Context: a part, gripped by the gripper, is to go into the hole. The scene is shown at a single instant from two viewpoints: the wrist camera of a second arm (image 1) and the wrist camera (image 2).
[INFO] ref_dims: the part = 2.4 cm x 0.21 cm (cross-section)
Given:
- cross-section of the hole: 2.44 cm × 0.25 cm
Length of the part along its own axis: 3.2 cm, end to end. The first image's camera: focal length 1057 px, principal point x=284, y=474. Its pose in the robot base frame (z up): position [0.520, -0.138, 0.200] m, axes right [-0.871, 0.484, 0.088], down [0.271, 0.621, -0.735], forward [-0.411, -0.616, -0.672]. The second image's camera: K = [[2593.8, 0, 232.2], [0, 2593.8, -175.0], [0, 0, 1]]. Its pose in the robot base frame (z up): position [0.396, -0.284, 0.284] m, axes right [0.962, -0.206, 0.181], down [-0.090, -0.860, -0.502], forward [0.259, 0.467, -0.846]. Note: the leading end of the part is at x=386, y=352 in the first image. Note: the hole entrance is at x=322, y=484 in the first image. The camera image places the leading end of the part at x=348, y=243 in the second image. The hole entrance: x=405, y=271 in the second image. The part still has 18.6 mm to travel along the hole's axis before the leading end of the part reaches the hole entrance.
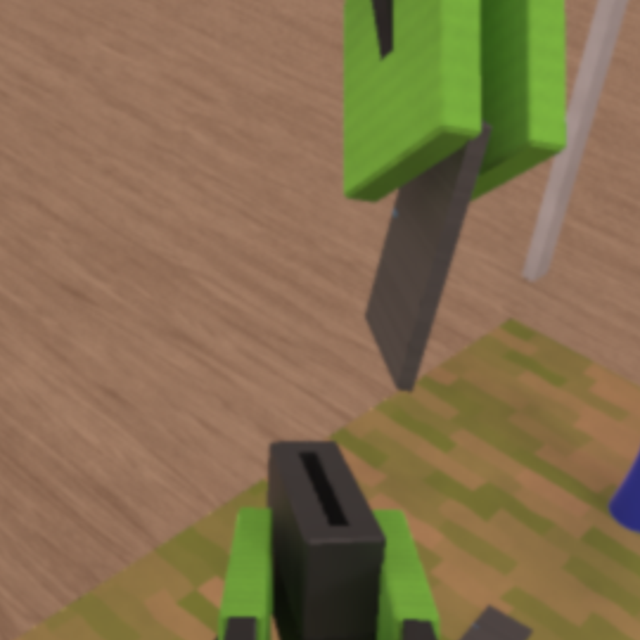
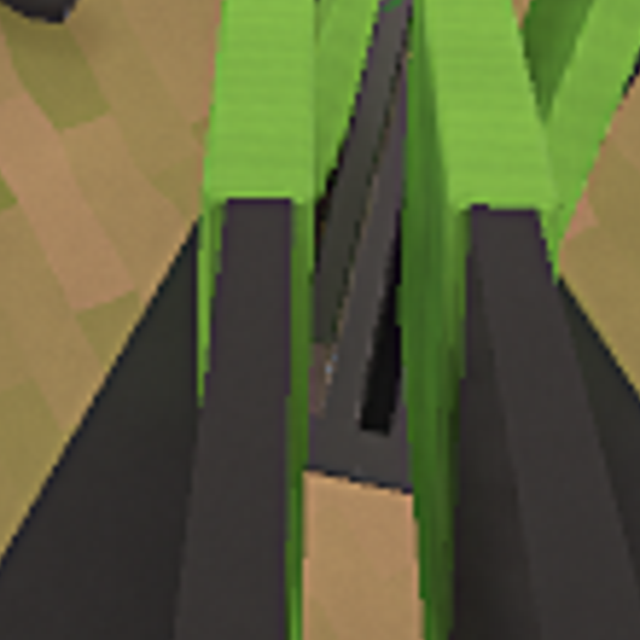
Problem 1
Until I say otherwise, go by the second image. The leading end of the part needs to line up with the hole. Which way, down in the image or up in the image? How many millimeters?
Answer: down, 1.1 mm
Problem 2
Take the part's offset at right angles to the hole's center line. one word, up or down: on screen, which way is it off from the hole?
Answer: up
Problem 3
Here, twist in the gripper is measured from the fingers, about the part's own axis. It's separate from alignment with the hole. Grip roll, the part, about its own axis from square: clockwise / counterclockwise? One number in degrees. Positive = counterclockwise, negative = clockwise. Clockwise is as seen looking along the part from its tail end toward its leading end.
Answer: -12.5
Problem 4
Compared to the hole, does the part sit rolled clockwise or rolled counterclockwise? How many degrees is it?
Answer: clockwise, 2.7°
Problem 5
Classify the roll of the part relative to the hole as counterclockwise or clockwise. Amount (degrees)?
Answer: clockwise, 2.7°
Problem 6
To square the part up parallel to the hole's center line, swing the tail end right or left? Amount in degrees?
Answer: right, 7.7°
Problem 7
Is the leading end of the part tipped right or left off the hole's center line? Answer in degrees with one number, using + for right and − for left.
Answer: 7.7
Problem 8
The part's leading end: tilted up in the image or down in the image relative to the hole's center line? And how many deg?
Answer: down, 7.7°
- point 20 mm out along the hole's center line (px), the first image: x=330, y=343
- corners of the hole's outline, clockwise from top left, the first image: x=298, y=450, x=315, y=449, x=350, y=524, x=330, y=525
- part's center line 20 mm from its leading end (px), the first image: x=428, y=203
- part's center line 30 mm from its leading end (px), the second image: x=362, y=145
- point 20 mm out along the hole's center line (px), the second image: x=459, y=258
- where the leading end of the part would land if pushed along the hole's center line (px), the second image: x=308, y=256
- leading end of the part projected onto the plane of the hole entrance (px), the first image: x=375, y=481
